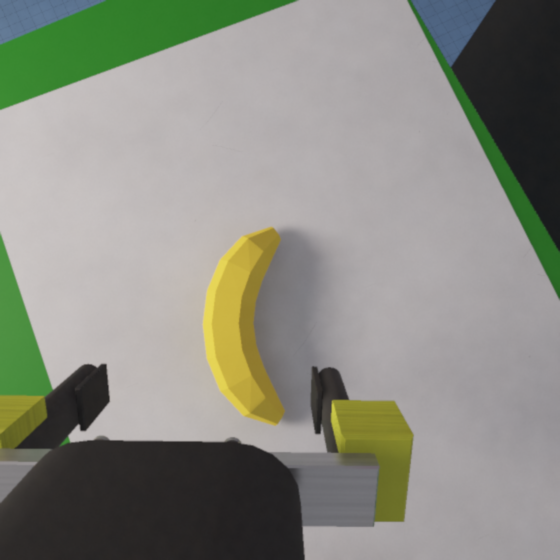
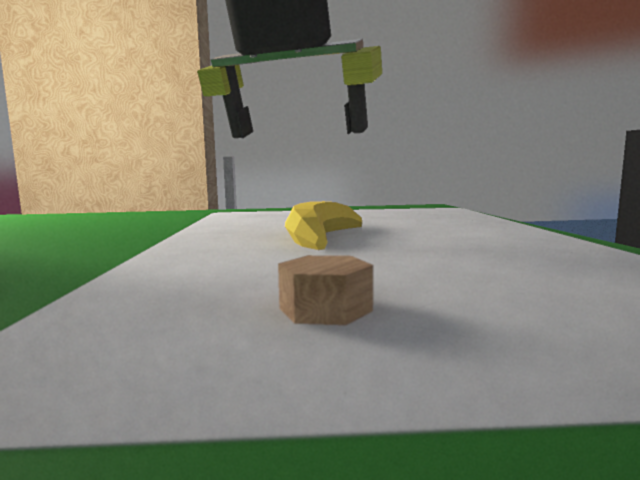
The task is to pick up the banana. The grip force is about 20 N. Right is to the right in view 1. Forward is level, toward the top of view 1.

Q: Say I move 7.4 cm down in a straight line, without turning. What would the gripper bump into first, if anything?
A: Nothing
